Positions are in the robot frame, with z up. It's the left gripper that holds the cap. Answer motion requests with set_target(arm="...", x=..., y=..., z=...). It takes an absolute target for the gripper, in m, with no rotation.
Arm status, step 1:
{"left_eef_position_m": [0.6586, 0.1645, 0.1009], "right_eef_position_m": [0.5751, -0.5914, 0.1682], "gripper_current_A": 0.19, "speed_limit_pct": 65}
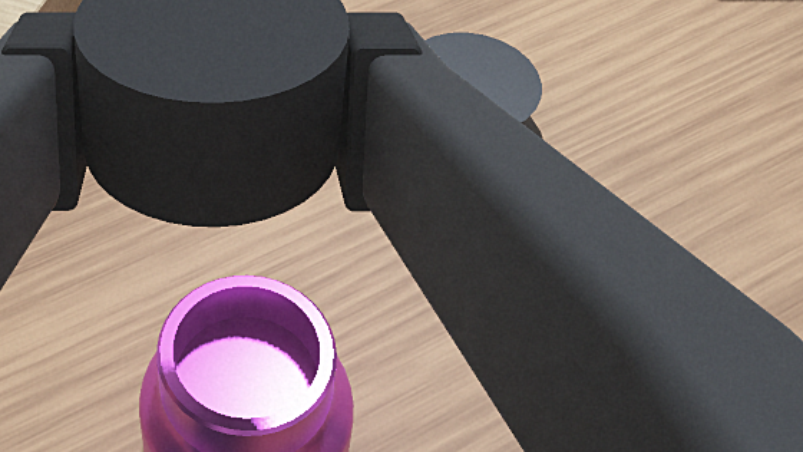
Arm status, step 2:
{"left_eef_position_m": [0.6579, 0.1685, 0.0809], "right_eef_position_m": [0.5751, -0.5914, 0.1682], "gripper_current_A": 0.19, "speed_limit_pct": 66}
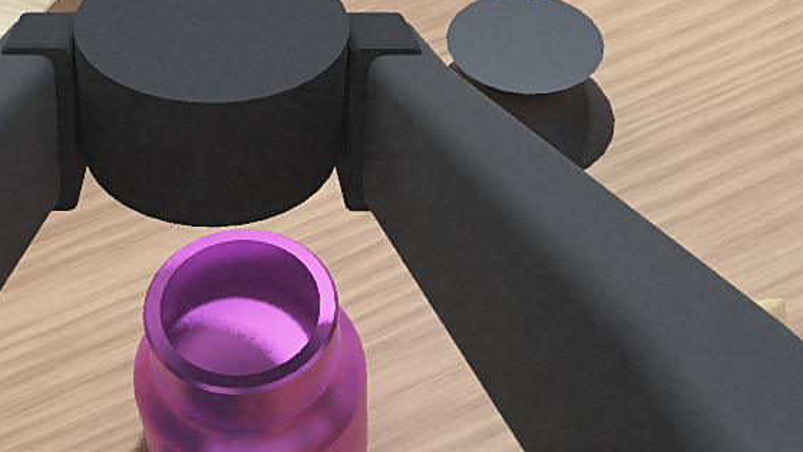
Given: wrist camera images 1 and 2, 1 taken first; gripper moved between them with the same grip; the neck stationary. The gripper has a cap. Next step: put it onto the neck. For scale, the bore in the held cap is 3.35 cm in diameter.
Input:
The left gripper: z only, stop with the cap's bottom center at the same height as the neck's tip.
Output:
set_target(arm="left", x=0.6579, y=0.1685, z=0.0461)

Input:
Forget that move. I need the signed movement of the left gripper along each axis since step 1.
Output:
[-0.0007, 0.0040, -0.0200]

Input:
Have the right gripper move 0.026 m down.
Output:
set_target(arm="right", x=0.5751, y=-0.5914, z=0.1422)
